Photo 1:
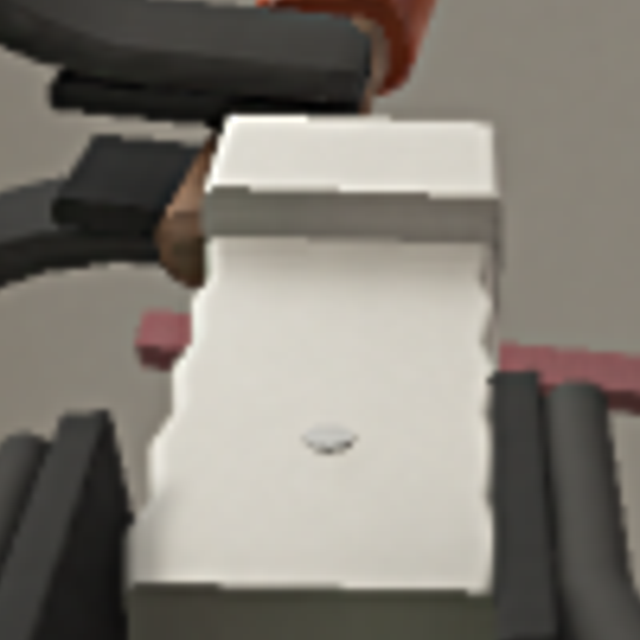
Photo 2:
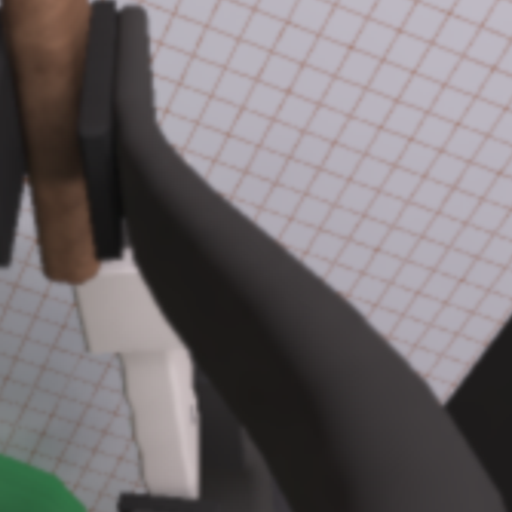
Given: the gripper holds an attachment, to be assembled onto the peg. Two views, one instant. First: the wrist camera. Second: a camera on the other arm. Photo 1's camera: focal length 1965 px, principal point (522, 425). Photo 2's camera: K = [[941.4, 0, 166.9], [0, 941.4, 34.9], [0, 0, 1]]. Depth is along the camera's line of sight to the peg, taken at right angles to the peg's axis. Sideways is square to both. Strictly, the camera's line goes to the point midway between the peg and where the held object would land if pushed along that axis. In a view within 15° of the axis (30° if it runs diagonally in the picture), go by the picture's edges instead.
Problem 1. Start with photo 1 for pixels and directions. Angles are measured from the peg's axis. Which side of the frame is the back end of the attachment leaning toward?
Right

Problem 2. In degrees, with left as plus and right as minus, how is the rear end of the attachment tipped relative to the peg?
-5°

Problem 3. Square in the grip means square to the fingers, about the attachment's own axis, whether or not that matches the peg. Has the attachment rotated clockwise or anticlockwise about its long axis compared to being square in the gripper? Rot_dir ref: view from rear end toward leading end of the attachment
Clockwise

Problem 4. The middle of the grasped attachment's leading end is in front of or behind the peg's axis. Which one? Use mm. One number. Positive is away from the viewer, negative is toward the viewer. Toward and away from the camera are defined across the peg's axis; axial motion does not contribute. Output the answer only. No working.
-8

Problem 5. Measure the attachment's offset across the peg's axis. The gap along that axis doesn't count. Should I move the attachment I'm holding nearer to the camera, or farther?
I should move it farther.

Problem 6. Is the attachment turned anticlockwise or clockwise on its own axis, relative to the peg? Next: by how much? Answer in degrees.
Clockwise, 8 degrees

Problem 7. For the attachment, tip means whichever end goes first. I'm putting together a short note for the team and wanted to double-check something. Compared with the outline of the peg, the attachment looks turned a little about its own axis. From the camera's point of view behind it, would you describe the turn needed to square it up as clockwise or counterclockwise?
Counterclockwise

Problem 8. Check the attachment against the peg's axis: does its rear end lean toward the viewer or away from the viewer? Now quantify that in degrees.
Toward, 4 degrees
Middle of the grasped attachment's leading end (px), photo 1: (362, 210)
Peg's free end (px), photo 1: (230, 256)
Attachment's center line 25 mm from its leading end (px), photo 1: (343, 374)
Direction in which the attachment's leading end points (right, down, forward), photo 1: [-0.03, -0.47, 0.88]
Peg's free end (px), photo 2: (80, 258)
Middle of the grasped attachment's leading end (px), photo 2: (131, 210)
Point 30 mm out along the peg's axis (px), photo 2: (105, 449)
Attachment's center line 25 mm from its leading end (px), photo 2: (155, 350)
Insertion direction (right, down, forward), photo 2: [-0.06, -0.89, -0.46]
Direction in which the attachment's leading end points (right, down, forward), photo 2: [-0.10, -0.83, -0.55]
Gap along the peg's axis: 1 mm
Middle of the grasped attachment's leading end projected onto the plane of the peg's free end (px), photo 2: (131, 201)
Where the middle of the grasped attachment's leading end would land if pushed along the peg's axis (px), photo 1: (364, 203)

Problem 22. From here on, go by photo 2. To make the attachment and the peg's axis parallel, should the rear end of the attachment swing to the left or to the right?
Left

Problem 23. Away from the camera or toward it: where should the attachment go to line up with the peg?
Toward it

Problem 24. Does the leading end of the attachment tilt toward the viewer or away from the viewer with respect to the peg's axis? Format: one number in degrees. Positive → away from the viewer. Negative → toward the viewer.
-5

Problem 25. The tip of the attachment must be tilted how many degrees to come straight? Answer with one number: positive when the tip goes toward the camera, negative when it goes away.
-5°
